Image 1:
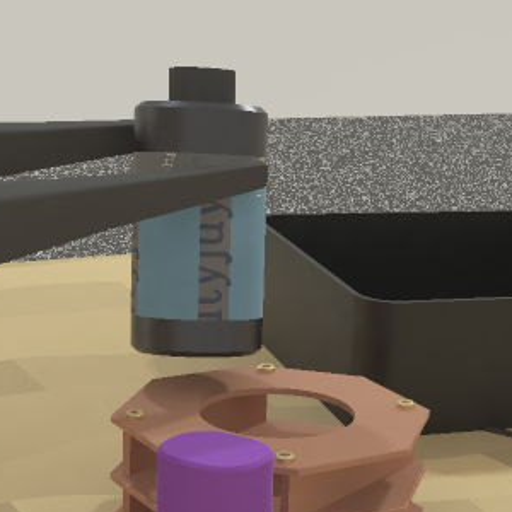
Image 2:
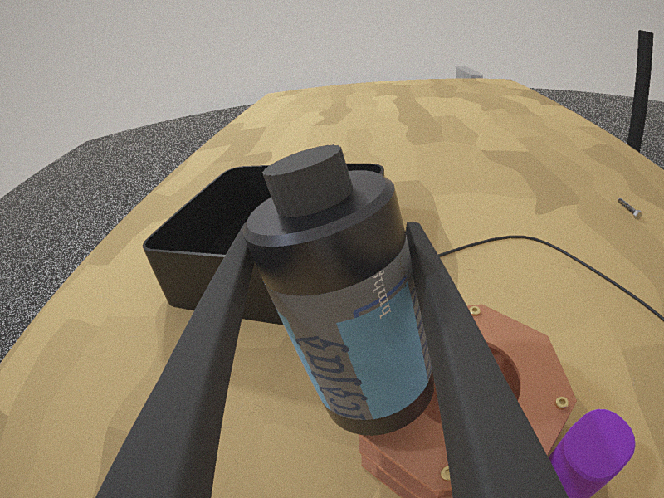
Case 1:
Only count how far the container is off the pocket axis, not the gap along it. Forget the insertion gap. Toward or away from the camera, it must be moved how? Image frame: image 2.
Away from the camera

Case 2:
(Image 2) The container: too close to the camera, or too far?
Too close

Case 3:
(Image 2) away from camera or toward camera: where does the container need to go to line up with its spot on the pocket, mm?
away from camera, 18 mm

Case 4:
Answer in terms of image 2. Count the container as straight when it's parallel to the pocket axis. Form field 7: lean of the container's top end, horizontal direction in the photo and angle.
Left, 11°

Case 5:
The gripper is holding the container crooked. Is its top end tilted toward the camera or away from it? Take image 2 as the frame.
away

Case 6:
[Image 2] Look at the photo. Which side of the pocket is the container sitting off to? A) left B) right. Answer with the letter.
A

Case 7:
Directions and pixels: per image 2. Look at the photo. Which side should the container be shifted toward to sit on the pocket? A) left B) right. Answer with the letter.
B

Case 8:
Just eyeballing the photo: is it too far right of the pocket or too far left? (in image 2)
It's too far left.
